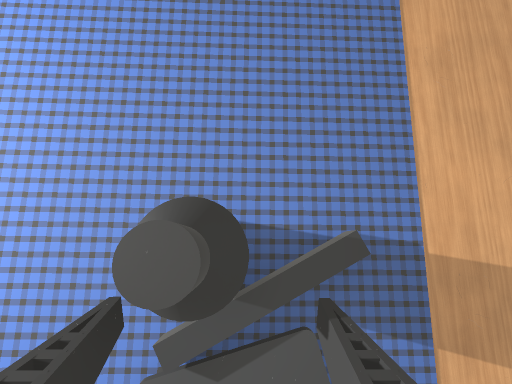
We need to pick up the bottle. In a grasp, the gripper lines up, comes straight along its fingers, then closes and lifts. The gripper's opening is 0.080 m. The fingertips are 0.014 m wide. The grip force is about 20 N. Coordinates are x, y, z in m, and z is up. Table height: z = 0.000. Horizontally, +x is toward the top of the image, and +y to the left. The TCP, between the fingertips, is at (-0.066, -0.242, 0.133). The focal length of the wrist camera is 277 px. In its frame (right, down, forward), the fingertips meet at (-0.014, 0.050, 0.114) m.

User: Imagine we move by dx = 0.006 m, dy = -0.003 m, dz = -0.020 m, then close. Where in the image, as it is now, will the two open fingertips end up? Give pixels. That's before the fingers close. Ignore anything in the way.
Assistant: (149, 288) and (313, 290)

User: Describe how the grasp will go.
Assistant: A finger hits the bottle on the way in.

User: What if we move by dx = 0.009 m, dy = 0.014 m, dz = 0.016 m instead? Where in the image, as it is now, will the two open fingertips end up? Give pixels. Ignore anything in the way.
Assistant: (65, 295) and (289, 296)

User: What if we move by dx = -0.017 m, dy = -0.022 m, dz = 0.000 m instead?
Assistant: (175, 356) and (373, 355)

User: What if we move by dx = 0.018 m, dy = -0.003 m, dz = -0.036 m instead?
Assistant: (159, 261) and (304, 262)
